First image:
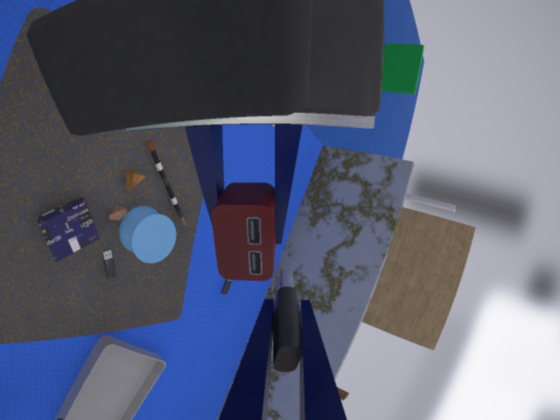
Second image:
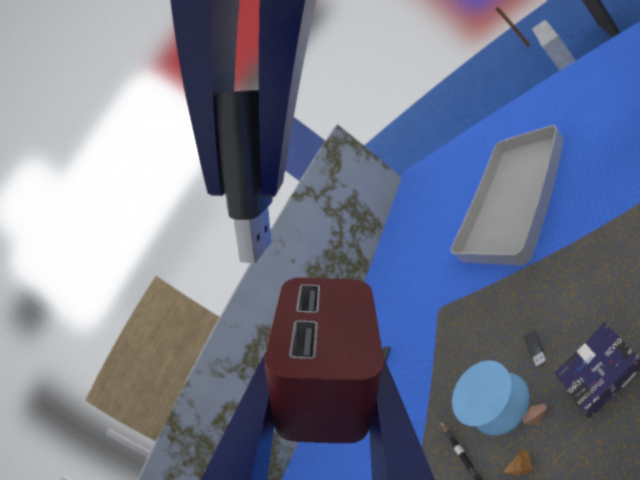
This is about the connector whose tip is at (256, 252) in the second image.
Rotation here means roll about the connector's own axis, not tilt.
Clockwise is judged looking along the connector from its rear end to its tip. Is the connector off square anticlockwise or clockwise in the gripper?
Clockwise
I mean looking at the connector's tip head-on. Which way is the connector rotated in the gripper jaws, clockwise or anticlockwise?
Anticlockwise
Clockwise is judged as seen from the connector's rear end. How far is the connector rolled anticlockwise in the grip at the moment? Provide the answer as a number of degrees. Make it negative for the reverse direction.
-10
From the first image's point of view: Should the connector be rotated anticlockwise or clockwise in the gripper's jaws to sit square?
Anticlockwise
